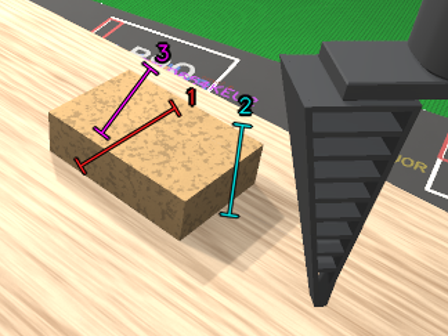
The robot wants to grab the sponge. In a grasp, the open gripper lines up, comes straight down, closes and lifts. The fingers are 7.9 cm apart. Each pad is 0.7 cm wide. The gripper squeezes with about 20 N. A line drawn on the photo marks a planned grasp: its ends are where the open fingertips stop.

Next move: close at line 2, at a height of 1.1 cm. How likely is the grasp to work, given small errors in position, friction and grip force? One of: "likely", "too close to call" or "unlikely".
unlikely
